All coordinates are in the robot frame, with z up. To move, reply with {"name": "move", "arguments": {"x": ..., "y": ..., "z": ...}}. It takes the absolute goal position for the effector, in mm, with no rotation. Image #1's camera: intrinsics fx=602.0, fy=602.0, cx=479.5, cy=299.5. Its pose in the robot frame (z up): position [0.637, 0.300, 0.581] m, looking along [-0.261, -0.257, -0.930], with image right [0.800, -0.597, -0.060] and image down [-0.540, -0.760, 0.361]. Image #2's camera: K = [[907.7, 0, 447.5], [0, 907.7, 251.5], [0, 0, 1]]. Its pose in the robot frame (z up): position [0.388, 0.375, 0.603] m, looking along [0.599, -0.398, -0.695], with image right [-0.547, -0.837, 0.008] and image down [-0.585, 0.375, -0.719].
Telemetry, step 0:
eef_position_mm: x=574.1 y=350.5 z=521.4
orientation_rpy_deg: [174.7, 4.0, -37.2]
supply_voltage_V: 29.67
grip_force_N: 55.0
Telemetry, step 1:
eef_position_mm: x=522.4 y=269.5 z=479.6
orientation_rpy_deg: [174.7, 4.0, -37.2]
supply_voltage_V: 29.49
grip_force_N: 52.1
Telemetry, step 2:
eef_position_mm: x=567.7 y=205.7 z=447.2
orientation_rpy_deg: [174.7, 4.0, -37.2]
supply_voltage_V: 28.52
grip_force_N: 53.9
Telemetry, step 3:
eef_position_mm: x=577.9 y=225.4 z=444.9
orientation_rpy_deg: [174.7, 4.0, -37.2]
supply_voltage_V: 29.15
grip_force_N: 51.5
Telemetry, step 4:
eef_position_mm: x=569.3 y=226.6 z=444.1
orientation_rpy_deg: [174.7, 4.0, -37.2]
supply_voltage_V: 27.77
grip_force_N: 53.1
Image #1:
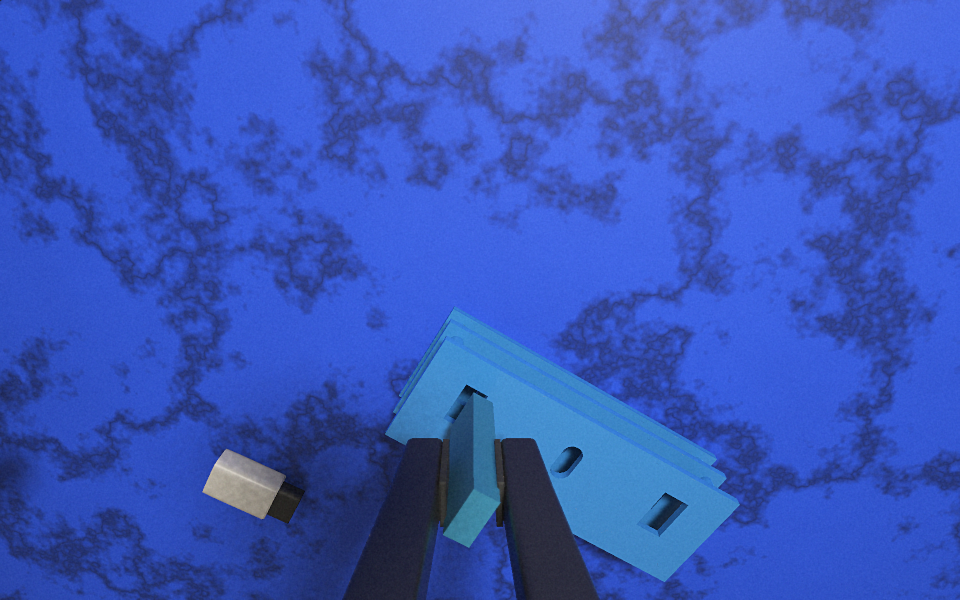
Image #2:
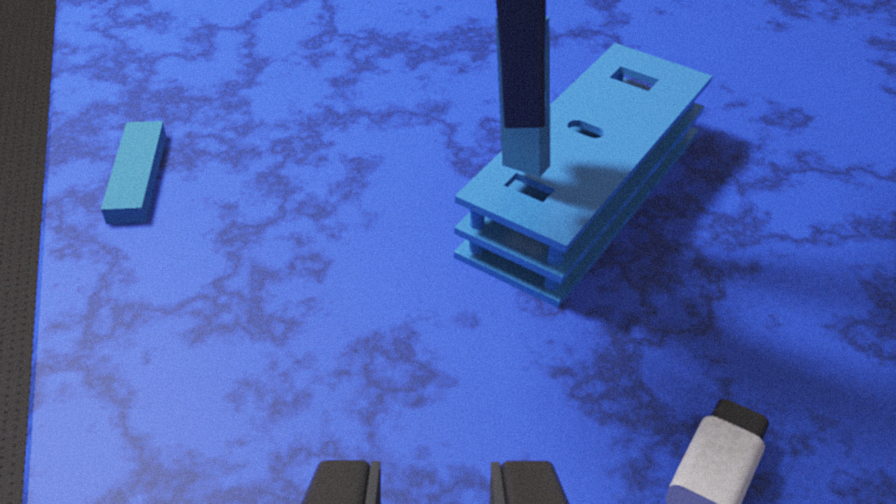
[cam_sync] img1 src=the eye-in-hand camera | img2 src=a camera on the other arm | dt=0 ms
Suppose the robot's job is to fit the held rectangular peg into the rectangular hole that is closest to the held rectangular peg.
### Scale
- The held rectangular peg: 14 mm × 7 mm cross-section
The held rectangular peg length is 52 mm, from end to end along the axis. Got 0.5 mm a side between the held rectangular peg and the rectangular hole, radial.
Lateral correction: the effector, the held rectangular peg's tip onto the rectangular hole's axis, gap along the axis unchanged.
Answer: {"name": "move", "arguments": {"x": 566.4, "y": 227.0, "z": 444.1}}
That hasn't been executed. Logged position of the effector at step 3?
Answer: x=577.9 y=225.4 z=444.9
